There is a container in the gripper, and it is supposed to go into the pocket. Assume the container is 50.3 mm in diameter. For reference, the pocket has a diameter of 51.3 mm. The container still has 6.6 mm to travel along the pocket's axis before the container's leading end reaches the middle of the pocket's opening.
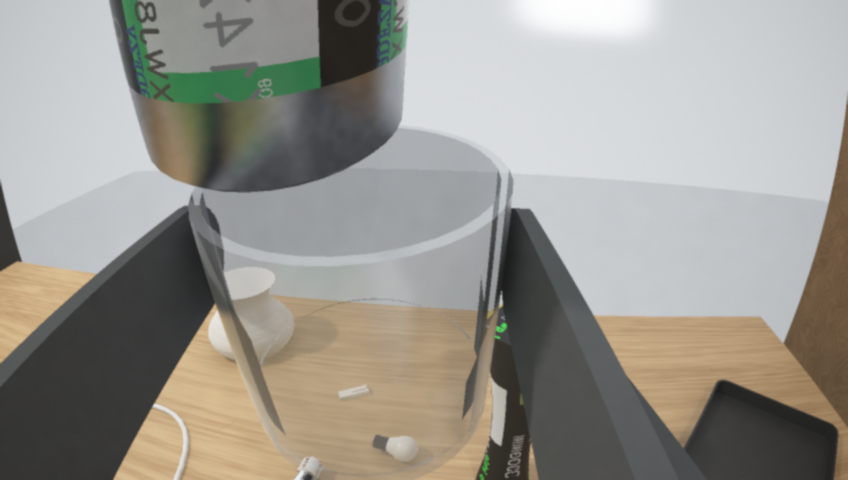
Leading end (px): (273, 119)
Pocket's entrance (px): (348, 172)
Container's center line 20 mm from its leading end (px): (263, 20)
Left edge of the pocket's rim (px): (202, 192)
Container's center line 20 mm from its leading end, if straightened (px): (263, 17)
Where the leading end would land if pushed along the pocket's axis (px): (277, 150)
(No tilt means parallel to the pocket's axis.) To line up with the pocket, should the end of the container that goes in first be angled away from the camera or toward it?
toward
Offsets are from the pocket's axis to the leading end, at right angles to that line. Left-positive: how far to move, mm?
-13 mm
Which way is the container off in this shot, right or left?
It's off to the left.
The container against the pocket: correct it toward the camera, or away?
toward the camera
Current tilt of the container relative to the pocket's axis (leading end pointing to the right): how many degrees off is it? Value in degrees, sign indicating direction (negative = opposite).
-1
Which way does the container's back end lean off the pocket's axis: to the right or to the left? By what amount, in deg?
Right, 1 degree
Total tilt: 13 degrees
